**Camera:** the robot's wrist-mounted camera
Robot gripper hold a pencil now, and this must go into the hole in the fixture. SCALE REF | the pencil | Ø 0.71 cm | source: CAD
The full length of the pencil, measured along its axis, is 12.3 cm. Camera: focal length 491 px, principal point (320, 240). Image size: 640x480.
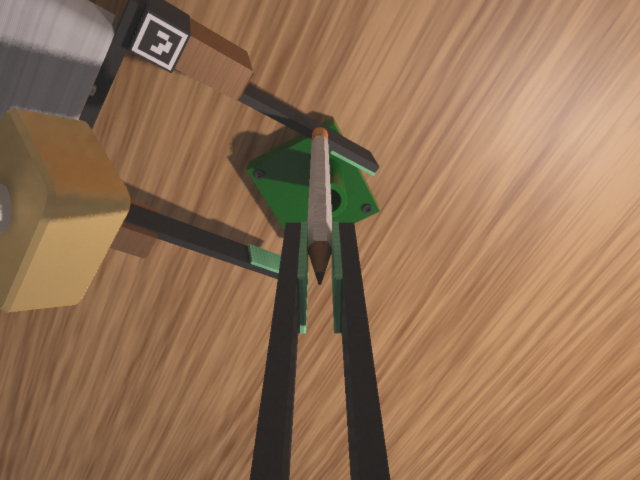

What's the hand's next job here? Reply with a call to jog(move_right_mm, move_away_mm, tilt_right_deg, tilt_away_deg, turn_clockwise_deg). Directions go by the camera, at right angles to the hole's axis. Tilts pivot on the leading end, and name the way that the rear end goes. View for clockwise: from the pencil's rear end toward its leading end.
jog(1.8, 32.8, 1, 0, 0)
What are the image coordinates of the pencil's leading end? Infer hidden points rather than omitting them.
(319, 134)
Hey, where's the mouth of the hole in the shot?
(328, 200)
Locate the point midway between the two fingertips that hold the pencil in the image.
(319, 246)
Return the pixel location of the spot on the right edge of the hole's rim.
(341, 199)
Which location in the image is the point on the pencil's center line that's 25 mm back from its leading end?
(319, 151)
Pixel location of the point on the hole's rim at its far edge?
(329, 212)
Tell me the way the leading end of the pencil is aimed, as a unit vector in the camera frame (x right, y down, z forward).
[0.00, -0.47, 0.88]
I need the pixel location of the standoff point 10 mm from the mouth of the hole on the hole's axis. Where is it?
(328, 209)
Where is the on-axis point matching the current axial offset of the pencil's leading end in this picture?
(328, 200)
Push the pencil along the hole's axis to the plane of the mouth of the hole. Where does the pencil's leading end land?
(319, 134)
